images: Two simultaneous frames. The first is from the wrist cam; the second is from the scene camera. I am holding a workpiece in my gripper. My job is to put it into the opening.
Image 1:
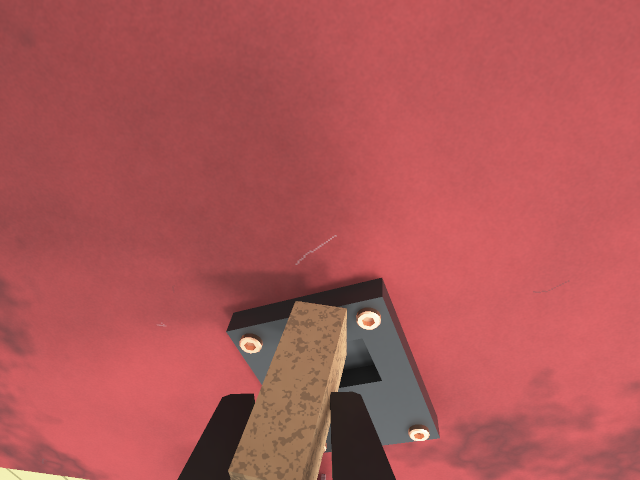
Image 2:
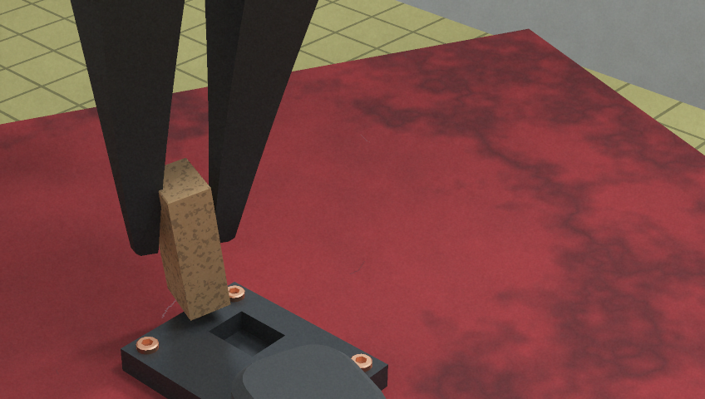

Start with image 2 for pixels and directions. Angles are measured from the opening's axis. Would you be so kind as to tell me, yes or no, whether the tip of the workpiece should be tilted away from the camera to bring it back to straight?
No
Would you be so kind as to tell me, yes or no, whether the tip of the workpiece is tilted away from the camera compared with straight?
Yes
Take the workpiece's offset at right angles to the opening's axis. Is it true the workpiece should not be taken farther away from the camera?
Yes
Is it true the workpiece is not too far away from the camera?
No
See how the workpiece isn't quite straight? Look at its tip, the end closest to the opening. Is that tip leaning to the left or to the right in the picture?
Right
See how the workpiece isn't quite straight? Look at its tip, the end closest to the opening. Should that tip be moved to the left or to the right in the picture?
Left
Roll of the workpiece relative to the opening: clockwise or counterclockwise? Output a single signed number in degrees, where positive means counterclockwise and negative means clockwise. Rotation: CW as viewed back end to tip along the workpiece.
-20
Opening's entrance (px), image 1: (349, 364)
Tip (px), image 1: (322, 327)
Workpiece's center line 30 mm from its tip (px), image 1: (289, 434)
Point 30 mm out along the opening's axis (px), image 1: (343, 465)
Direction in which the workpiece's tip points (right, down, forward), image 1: [0.23, -0.59, 0.78]
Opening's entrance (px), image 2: (246, 333)
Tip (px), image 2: (199, 297)
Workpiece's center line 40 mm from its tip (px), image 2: (179, 190)
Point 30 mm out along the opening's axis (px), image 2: (244, 247)
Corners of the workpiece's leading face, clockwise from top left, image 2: (167, 288), (207, 273), (230, 305), (190, 321)
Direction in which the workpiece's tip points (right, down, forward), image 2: [0.07, 0.79, 0.60]
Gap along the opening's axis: 0.0041 m
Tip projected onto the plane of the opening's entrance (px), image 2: (199, 308)
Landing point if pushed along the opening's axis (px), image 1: (323, 316)
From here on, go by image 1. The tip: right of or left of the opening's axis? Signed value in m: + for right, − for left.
-0.0085
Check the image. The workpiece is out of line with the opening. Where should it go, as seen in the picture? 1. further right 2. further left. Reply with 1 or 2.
1
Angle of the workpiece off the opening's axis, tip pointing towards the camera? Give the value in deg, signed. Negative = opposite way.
4
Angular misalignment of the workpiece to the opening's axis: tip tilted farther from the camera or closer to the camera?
Closer
